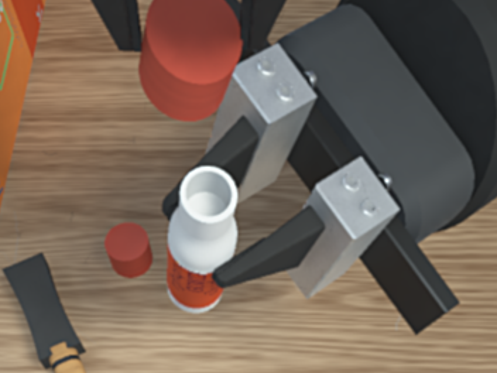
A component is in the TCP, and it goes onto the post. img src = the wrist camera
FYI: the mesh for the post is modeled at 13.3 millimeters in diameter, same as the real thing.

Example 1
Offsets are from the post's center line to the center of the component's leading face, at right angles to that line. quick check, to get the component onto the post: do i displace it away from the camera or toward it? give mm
toward the camera, 15.4 mm
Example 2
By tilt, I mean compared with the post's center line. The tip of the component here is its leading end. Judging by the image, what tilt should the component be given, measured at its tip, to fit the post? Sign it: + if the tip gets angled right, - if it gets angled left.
8.6°
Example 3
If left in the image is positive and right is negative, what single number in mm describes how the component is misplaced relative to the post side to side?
+8.1 mm
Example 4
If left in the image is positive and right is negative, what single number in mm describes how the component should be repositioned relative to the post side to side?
-8.1 mm
